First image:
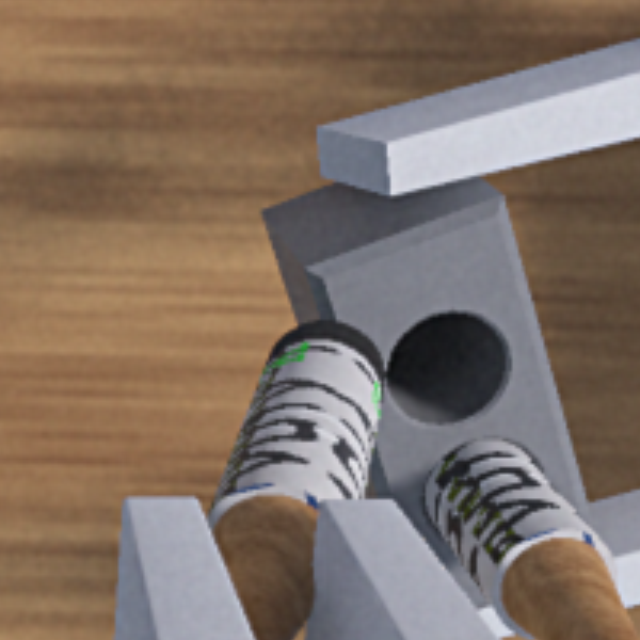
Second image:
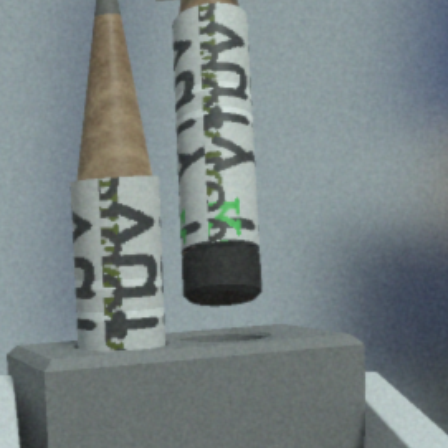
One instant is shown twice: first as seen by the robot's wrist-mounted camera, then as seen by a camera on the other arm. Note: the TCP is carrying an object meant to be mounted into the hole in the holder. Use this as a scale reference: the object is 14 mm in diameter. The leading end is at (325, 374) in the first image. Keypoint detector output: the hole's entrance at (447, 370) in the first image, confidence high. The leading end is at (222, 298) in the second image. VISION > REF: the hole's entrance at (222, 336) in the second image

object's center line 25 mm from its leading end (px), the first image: (304, 445)
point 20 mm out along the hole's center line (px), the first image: (497, 428)
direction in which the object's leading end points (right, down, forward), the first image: [0.30, -0.36, 0.88]
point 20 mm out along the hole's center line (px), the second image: (218, 214)
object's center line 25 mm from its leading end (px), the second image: (216, 168)
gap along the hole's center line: 4.9 mm
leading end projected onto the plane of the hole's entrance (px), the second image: (223, 325)
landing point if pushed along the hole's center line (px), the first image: (316, 360)
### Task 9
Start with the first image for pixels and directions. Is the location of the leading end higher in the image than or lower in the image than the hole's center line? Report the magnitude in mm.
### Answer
higher, 1.3 mm
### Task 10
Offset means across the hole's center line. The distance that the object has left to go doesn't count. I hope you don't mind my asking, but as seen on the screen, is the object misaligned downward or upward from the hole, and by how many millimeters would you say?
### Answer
Upward, 1.3 mm
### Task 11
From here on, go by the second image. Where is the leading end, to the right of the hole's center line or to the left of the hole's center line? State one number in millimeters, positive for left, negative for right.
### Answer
-0.2
